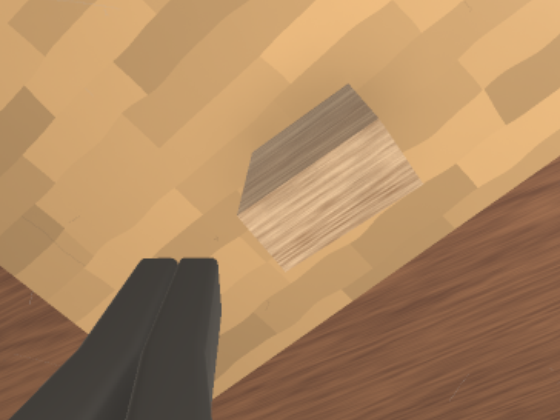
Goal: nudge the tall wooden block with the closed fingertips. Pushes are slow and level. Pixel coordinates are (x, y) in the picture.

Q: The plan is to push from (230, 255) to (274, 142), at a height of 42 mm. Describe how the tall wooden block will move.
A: It slides, and turns clockwise by about 35° (seen from above).
